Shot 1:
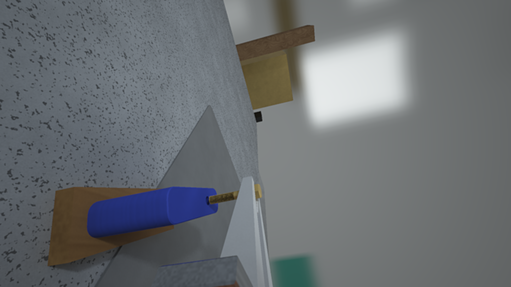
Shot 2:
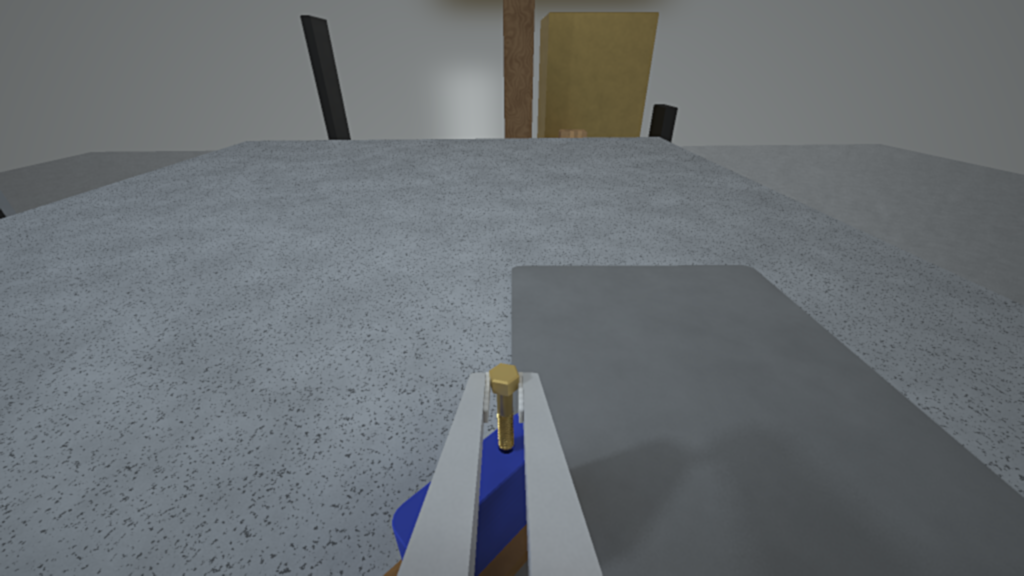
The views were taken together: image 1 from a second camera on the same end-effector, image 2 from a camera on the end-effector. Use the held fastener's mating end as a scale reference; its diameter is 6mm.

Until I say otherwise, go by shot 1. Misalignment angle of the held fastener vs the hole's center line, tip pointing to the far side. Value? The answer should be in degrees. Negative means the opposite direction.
0
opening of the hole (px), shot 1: (207, 200)
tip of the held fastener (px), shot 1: (210, 200)
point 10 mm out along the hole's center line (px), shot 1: (221, 198)
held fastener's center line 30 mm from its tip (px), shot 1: (251, 192)
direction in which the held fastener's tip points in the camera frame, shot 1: [-0.97, 0.22, 0.12]
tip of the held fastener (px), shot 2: (506, 443)
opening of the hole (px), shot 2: (506, 446)
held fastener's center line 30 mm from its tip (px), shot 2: (504, 386)
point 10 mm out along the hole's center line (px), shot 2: (506, 429)
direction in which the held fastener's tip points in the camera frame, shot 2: [0.01, 0.86, 0.51]
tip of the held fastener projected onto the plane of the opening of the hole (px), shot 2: (506, 447)
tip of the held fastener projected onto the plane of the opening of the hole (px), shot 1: (207, 200)

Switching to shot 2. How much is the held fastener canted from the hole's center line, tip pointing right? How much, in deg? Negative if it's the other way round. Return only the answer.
+1
